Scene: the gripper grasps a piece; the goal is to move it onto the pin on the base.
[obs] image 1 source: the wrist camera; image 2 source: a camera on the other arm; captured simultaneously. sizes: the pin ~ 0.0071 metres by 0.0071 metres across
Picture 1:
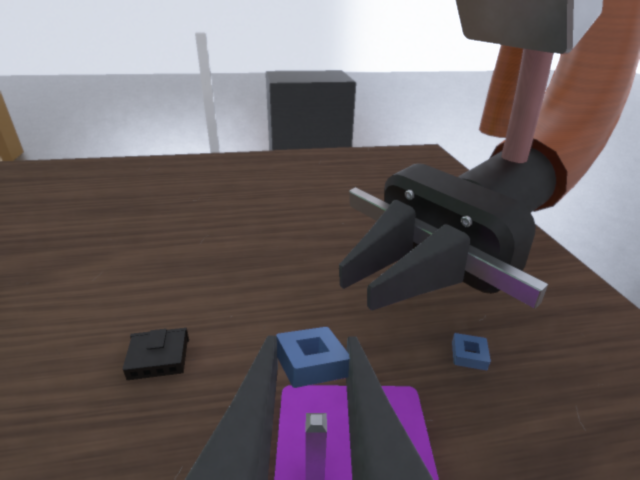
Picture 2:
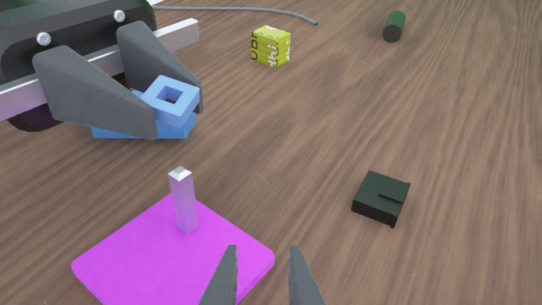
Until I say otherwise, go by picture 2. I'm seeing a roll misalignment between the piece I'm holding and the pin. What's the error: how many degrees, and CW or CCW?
22° CCW
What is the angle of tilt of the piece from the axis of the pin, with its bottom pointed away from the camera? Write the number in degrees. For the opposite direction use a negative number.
13
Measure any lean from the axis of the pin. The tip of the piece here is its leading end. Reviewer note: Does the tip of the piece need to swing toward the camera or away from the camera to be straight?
The tip needs to swing 13° toward the camera.
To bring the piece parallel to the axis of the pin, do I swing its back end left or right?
left
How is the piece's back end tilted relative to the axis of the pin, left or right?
right
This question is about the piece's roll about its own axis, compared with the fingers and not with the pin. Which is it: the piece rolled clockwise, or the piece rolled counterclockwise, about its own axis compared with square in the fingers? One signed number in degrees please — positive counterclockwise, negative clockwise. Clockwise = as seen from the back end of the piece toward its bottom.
22
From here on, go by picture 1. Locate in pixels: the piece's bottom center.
(310, 364)
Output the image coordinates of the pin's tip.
(316, 419)
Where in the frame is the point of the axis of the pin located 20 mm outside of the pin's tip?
(317, 380)
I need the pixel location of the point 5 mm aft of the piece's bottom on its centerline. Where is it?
(312, 350)
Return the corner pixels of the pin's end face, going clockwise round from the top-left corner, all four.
(310, 414), (321, 414), (322, 424), (310, 424)
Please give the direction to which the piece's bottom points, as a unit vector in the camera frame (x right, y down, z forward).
[-0.09, 0.94, 0.33]
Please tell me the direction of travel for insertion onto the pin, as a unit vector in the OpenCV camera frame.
[-0.02, 0.84, 0.54]
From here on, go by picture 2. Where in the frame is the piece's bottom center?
(170, 107)
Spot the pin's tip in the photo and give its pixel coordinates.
(179, 170)
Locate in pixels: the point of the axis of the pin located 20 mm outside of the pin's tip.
(173, 132)
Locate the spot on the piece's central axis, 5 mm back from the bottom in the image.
(169, 97)
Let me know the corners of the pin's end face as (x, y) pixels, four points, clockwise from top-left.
(172, 170), (179, 166), (185, 169), (178, 174)
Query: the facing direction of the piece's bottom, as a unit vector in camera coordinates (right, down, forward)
[-0.15, 0.63, 0.76]
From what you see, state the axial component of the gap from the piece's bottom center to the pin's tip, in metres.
0.0295
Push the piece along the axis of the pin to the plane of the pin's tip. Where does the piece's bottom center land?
(179, 165)
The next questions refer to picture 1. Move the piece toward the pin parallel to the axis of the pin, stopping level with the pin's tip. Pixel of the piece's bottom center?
(309, 425)
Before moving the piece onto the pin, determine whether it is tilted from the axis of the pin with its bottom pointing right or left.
left
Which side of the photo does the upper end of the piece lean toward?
The right.
